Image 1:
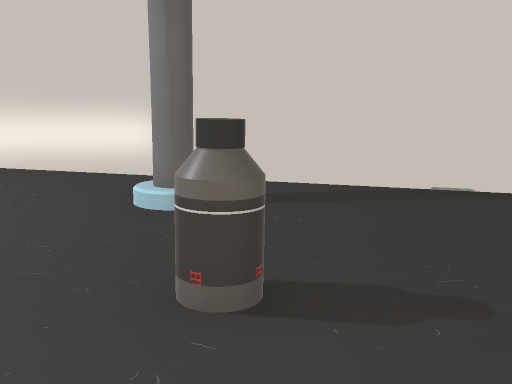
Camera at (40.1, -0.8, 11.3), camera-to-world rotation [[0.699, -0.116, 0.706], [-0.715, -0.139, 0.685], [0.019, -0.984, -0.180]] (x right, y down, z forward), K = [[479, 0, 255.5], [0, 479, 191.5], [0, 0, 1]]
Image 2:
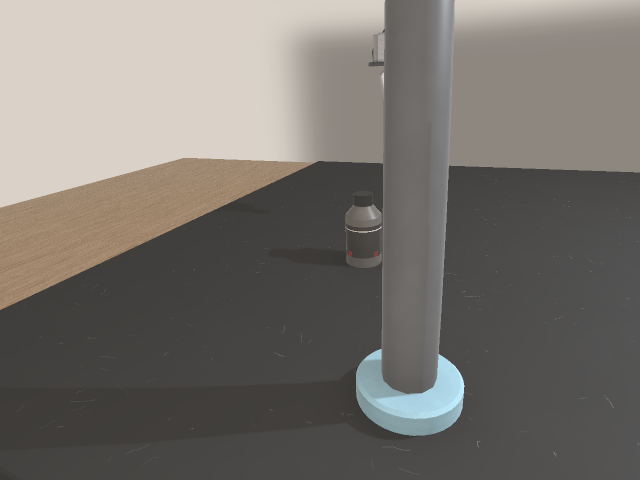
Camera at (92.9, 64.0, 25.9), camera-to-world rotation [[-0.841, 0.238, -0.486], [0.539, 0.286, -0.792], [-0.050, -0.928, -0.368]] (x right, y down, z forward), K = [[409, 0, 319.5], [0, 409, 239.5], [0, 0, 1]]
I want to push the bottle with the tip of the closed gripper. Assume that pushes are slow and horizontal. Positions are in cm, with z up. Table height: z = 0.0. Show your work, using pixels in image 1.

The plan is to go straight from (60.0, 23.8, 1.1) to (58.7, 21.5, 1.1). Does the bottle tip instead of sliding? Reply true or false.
Center of mass: (220, 222)
Path: (198, 254) to (206, 267)
The push is 1.1 cm up, and the edge of the base is 2.6 cm past the center of mass.
Tipping takes table friction over about 2.4, and most tables have less.
Answer: false
